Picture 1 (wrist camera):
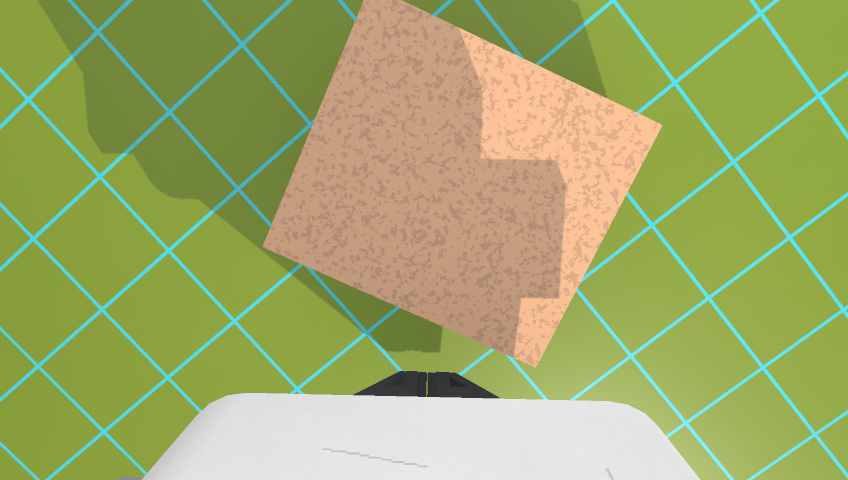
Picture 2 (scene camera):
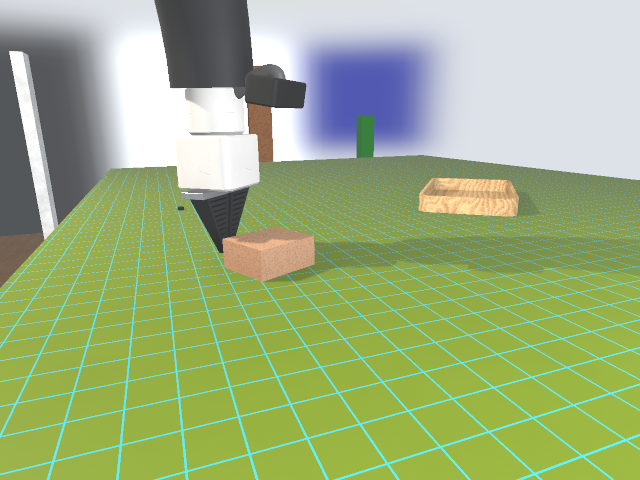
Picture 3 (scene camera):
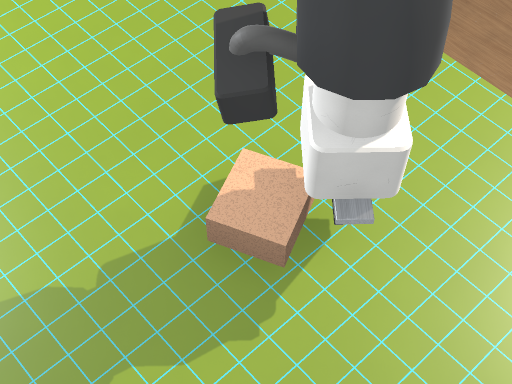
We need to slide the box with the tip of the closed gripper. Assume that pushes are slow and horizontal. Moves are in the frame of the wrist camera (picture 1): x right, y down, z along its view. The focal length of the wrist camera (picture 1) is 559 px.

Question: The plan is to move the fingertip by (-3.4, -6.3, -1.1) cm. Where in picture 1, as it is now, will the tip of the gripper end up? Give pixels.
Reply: (287, 134)

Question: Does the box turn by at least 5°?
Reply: Yes.

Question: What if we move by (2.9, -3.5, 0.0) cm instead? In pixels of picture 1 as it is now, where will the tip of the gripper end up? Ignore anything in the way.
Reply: (537, 248)
